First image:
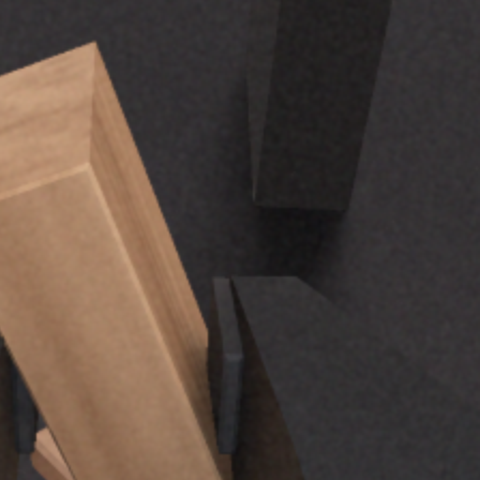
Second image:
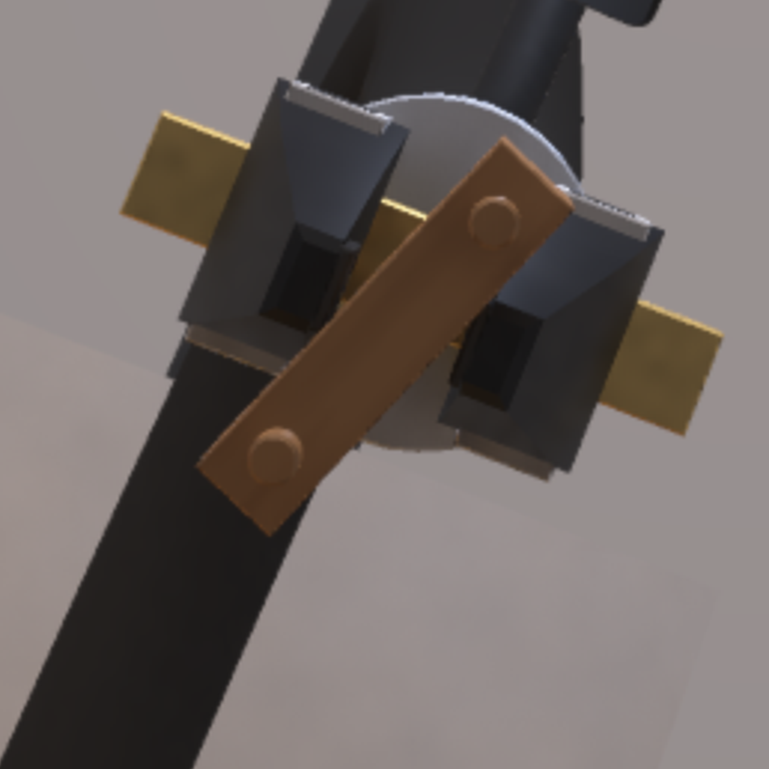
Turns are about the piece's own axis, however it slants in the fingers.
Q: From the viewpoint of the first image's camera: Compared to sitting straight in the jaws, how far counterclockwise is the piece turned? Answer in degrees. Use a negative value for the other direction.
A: 21
